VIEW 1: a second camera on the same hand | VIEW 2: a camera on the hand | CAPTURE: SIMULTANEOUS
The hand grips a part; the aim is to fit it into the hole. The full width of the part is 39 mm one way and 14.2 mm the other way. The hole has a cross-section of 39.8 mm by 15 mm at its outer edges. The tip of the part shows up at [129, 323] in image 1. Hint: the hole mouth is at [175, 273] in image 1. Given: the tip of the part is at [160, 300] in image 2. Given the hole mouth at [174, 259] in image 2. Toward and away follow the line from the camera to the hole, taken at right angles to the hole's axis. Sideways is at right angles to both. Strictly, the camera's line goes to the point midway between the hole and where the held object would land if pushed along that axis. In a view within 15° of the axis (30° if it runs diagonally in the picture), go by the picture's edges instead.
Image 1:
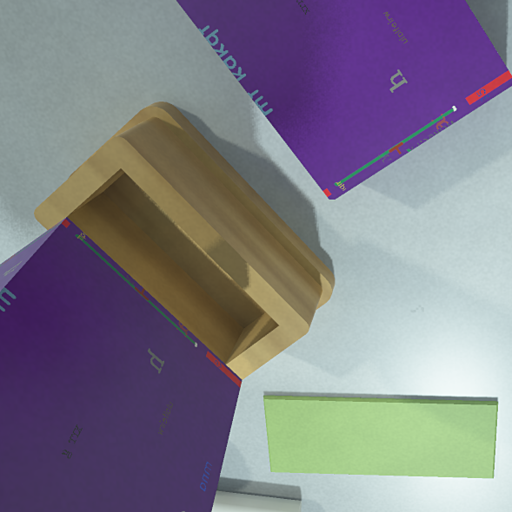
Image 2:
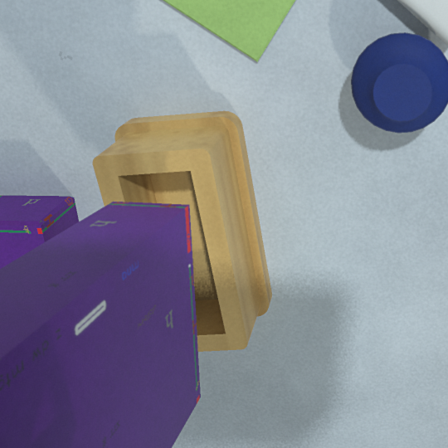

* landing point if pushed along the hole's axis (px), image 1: [166, 280]
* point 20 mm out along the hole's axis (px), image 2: [135, 319]
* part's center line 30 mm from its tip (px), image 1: [49, 475]
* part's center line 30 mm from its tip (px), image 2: [63, 407]

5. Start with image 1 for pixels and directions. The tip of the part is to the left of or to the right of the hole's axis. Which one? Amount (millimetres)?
0 mm

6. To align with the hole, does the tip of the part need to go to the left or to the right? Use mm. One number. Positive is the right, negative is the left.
0
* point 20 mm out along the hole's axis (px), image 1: [124, 333]

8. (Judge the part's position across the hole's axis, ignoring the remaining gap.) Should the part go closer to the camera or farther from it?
Closer

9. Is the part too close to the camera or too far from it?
Too far

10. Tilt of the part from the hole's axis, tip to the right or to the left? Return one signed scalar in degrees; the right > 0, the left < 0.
-8.5

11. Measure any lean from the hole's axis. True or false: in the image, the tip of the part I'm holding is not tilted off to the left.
False
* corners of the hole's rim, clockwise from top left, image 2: [117, 175], [190, 170], [225, 333], [160, 337]
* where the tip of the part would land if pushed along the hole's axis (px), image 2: [186, 258]
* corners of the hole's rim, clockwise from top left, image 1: [65, 217], [120, 168], [279, 325], [223, 366]

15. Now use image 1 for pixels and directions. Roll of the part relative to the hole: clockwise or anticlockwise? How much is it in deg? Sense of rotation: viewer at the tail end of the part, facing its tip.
clockwise, 5.5 degrees

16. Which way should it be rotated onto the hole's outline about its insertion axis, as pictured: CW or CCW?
CCW
